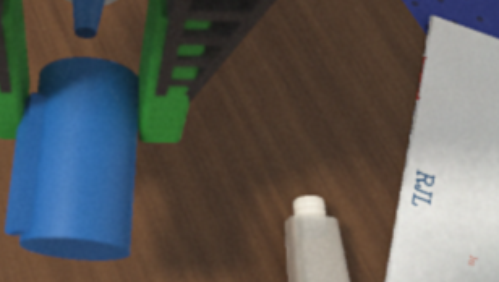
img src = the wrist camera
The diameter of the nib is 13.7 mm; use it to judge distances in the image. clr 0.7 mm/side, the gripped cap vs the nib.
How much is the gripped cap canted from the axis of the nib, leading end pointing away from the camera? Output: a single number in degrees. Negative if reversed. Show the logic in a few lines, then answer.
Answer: Leading end at (89,78)
30 mm back along its center line: (74,246)
If it were straight, that would be at (75,244)
The difference has a component of 2.8 px further from the camera
At about 1.58 px/mm, that's 2.8 / 1.58 = 1.8 mm
Its back end leans asin(1.8 / 30) = 3° that way, so its leading end points nearer to the camera
Final answer: -3
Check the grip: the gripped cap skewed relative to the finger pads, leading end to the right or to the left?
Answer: Right
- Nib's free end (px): (85,33)
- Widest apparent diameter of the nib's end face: 22 px
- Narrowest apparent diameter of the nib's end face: 11 px
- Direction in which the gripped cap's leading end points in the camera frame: [0.09, -0.92, 0.39]
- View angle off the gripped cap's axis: 66°
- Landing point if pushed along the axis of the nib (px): (93,36)
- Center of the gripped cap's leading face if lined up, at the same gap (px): (81,75)
